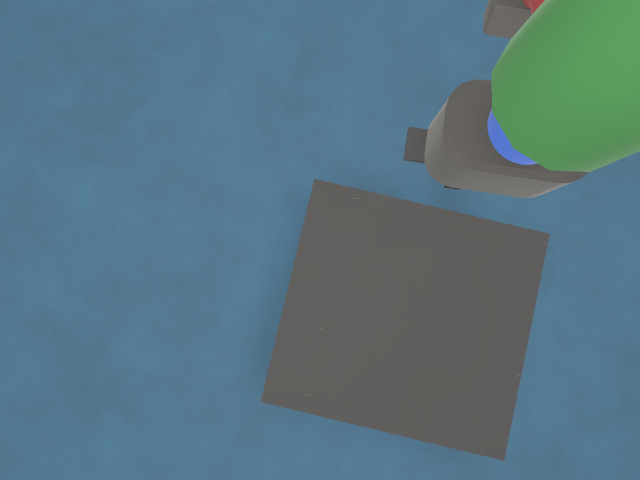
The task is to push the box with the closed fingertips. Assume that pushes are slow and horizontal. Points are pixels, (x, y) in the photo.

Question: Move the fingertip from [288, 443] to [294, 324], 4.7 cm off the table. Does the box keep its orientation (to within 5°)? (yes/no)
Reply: no
